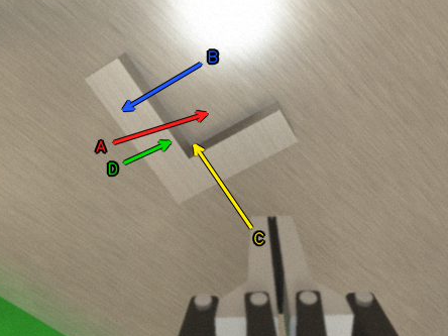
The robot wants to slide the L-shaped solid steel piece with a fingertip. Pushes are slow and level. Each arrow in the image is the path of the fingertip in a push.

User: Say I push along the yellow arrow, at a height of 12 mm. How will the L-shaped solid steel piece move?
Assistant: It slides along with almost no turn.
